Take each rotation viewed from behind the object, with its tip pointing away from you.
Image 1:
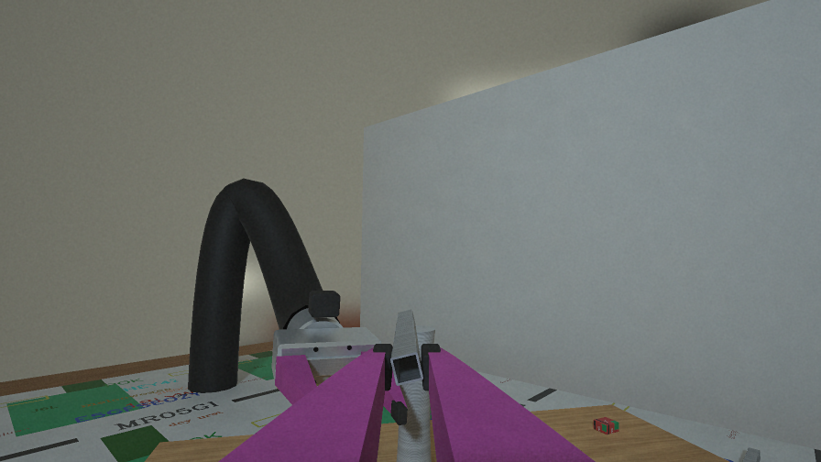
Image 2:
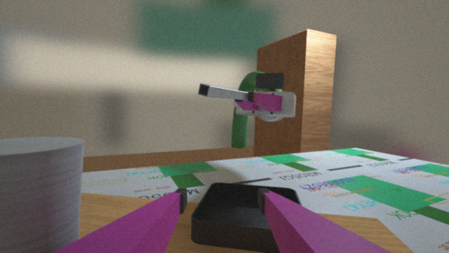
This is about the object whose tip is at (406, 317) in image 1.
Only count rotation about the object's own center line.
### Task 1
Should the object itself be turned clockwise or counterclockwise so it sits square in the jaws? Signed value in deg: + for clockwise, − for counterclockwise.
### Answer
13
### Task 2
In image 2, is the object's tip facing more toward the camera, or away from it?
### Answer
Toward
